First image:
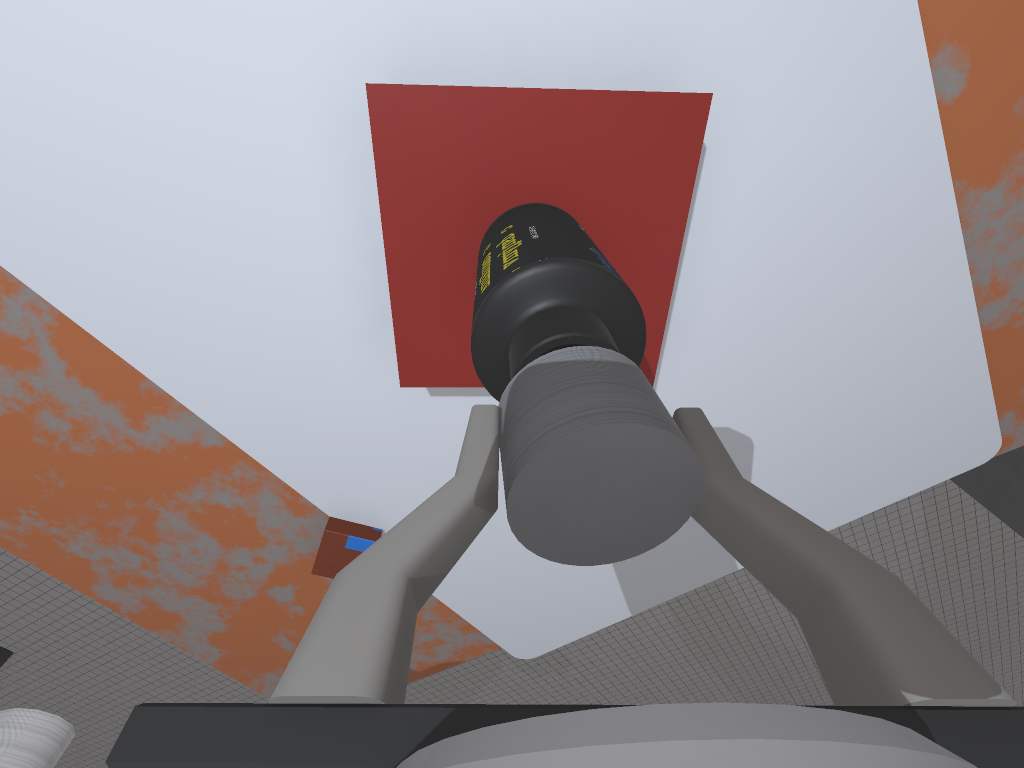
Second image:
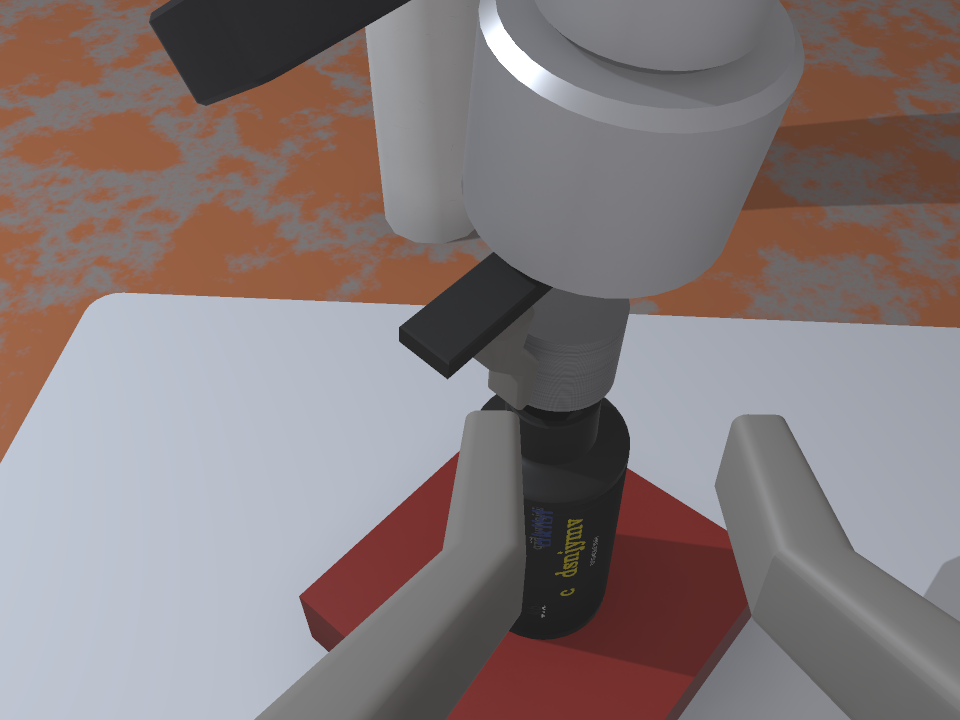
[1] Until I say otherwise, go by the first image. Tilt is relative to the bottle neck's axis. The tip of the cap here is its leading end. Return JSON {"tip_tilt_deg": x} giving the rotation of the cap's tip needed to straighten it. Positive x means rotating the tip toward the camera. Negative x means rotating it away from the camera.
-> {"tip_tilt_deg": -3}
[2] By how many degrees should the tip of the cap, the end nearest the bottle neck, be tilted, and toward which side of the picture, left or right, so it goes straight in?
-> 2° to the right
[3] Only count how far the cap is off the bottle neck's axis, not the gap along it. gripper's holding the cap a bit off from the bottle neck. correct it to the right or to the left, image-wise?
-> to the right
